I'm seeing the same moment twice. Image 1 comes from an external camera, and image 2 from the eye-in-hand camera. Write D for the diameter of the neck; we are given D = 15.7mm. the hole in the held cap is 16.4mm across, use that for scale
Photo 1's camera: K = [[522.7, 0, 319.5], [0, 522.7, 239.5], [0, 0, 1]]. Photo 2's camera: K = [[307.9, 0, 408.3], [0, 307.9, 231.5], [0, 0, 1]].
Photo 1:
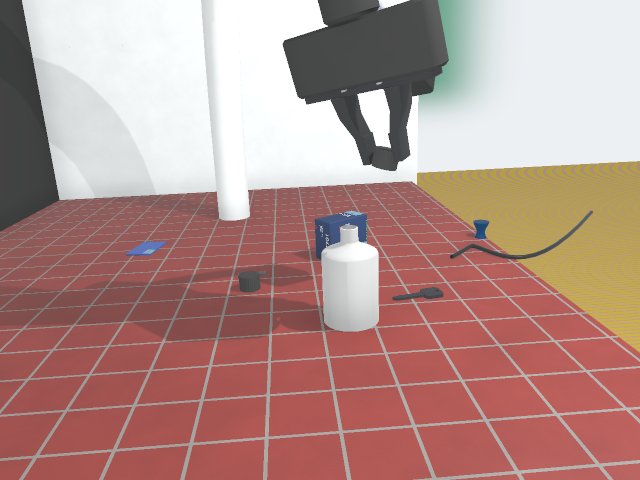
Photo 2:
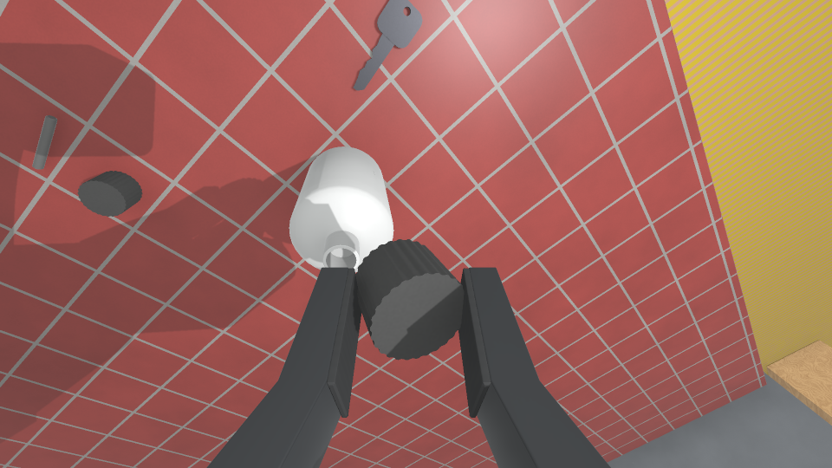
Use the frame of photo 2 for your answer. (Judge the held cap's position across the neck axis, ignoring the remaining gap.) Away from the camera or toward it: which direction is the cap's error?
Toward the camera.

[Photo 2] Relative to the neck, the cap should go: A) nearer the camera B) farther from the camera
B

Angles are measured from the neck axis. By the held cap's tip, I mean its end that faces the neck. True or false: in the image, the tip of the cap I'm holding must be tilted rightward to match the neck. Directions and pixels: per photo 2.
True

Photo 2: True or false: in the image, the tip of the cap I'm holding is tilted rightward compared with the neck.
False

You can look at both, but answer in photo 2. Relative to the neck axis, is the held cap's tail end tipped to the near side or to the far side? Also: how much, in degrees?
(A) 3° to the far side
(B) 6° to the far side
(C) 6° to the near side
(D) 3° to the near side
C
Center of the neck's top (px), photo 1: [349, 227]
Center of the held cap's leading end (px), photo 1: [383, 167]
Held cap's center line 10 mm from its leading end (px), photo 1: [386, 156]
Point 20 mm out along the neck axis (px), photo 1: [348, 205]
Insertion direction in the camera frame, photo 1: [0.04, 0.96, 0.29]
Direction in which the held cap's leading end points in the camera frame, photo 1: [-0.19, 0.92, 0.33]
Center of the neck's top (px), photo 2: [341, 260]
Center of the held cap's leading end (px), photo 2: [396, 278]
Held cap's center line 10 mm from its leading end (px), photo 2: [410, 301]
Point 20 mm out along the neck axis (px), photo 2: [339, 291]
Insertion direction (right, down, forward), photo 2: [-0.15, -0.51, 0.85]
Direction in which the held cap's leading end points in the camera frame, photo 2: [-0.35, -0.39, 0.85]
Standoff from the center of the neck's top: 49.6 mm
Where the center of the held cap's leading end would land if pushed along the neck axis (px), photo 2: [382, 198]
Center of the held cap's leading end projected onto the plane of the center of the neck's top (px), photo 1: [384, 222]
